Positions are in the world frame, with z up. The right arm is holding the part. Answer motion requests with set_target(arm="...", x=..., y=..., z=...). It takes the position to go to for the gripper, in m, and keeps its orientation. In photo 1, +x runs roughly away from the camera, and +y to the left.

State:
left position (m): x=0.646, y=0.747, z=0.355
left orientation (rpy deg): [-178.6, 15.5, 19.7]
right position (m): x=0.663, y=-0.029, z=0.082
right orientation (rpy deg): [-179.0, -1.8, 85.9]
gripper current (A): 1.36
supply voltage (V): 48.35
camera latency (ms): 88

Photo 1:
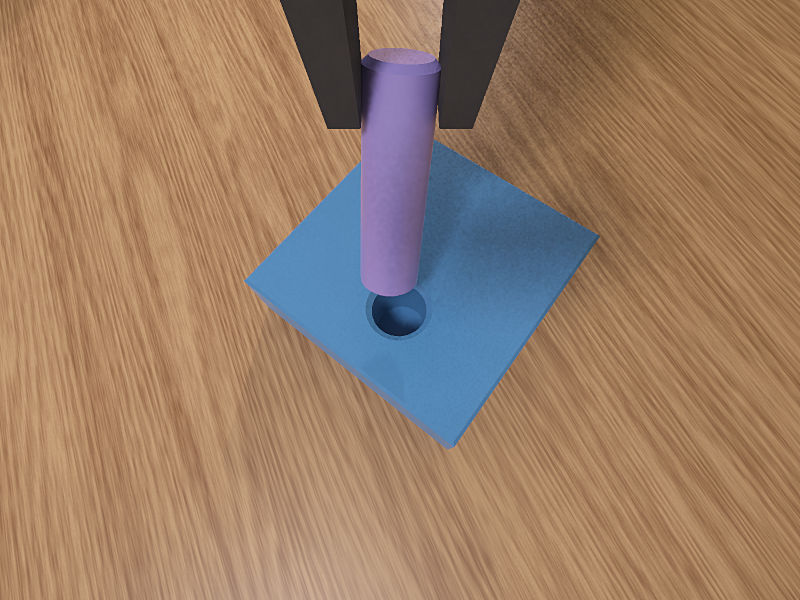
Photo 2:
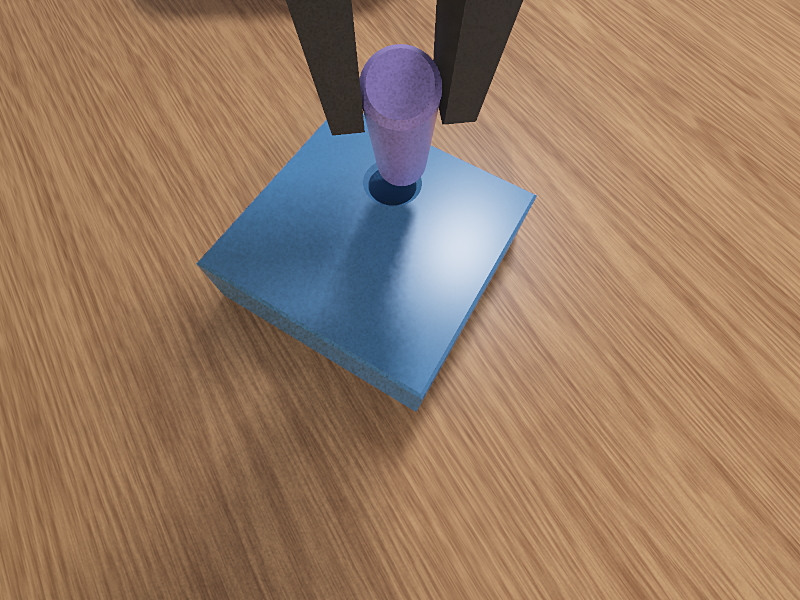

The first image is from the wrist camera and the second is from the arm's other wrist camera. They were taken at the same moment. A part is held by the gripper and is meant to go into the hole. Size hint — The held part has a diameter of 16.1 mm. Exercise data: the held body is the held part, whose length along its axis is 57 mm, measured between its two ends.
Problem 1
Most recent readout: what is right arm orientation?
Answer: [-179.0, -1.8, 85.9]

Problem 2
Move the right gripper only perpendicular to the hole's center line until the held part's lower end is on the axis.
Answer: set_target(arm="right", x=0.660, y=-0.031, z=0.082)
